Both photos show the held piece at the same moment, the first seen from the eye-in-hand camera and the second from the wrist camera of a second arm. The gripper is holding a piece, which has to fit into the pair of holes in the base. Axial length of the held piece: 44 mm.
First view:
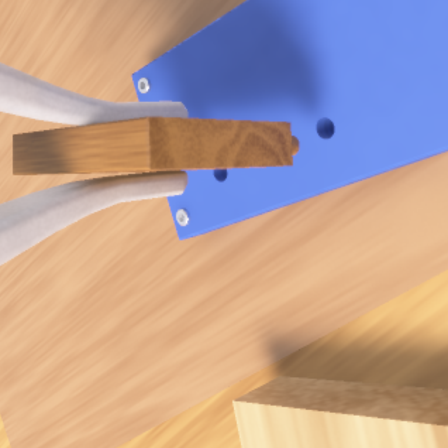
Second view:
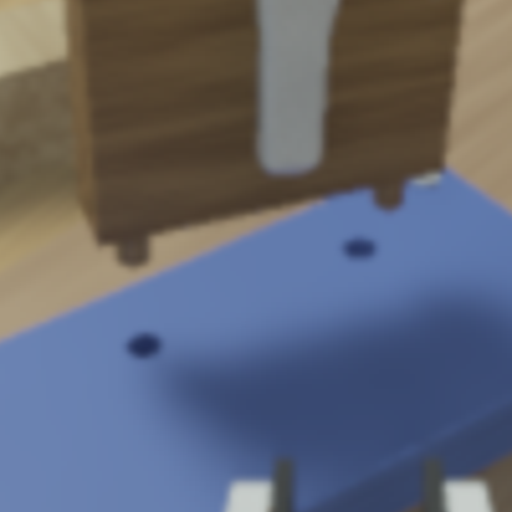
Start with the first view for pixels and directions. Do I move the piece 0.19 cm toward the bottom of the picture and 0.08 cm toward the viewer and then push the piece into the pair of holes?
No. Swing the piece's rear end 6 degrees toward the bottom of the picture, pivoting on its leading end. Turn it 15 degrees anticlockwise, as seen from its rear end. Then make that move, and slide it straight in.
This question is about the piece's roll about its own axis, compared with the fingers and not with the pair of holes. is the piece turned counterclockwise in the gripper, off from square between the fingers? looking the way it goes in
yes
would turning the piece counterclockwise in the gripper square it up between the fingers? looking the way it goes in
no
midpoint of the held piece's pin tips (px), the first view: (233, 149)
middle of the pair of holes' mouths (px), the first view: (269, 151)
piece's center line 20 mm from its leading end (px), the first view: (168, 149)
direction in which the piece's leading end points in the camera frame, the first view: [0.76, 0.06, 0.65]
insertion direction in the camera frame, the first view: [0.74, -0.04, 0.67]
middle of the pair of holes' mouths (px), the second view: (255, 295)
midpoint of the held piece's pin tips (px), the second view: (263, 231)
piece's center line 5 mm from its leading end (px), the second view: (264, 201)
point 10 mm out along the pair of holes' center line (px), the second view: (252, 234)
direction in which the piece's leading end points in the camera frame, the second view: [-0.06, 0.69, 0.73]
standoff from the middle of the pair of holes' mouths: 1.13 cm
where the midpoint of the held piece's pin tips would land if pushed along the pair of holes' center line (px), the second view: (266, 301)
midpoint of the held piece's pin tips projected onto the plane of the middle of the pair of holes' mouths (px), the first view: (265, 144)
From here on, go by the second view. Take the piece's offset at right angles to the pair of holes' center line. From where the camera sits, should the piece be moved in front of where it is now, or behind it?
behind
